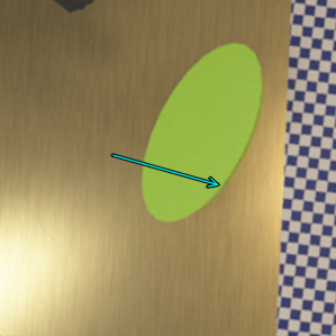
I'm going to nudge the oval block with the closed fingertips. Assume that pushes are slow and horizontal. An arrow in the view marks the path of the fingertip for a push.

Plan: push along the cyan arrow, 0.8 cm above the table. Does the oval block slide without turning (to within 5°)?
No.

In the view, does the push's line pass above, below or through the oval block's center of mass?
Below it

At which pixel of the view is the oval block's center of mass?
[205, 133]

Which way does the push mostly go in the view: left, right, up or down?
right

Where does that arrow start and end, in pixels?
From [112, 155] to [217, 184]
